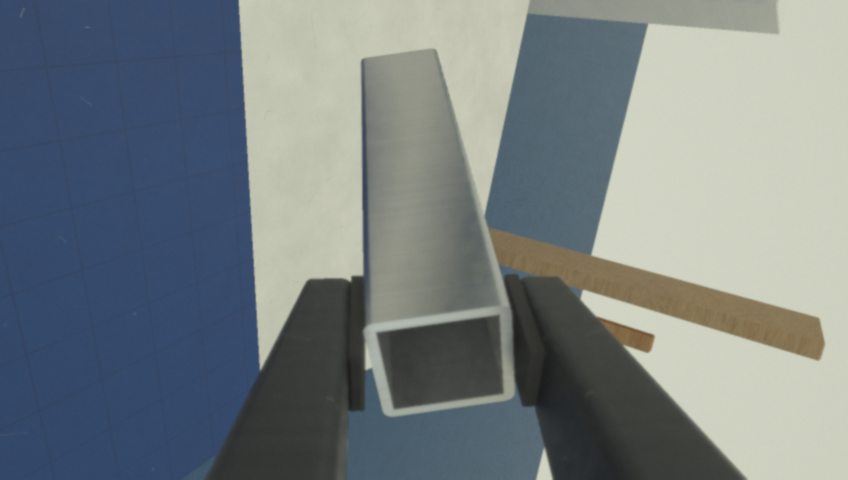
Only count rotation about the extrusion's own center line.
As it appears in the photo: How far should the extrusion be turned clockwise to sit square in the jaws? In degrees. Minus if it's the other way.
9
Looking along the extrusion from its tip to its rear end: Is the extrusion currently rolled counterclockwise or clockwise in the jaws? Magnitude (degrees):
9° clockwise
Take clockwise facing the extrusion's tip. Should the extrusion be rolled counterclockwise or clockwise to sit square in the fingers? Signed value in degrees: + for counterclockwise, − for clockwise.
9
